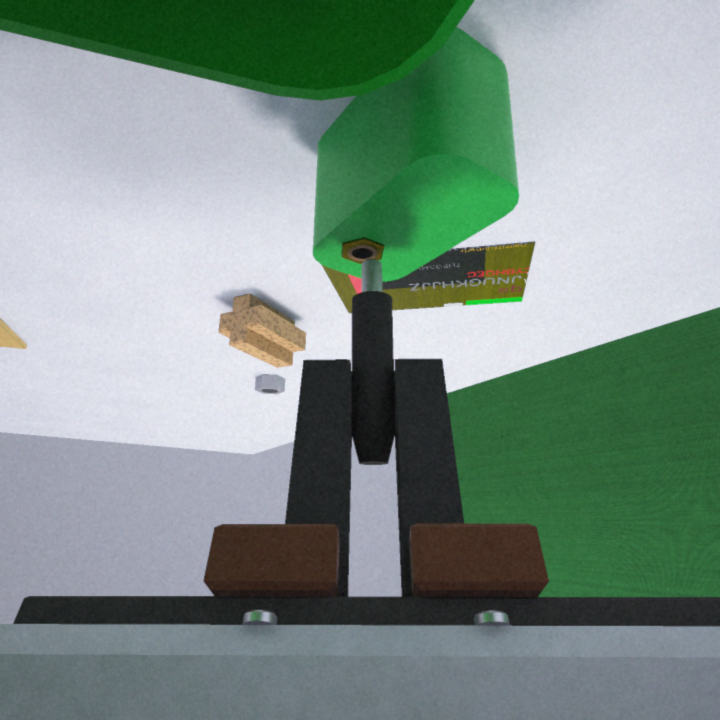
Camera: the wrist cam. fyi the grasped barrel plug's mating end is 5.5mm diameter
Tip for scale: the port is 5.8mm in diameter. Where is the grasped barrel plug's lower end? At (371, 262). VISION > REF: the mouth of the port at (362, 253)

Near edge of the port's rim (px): (362, 247)
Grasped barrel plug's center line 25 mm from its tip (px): (372, 350)
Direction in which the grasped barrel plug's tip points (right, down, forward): [0.00, -0.95, 0.31]
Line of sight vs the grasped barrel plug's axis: 61 degrees
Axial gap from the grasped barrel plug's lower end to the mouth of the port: 3 mm
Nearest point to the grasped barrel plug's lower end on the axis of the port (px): (362, 261)
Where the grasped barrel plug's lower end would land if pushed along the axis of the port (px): (371, 253)

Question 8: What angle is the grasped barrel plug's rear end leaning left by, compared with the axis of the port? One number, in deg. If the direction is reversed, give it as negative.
-1

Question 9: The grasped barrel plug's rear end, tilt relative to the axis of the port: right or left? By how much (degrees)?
1 degree right

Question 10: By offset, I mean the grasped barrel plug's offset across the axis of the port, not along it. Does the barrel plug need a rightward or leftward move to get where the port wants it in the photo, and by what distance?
Leftward, 2 mm

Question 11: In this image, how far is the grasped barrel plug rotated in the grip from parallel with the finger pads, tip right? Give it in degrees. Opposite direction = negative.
0
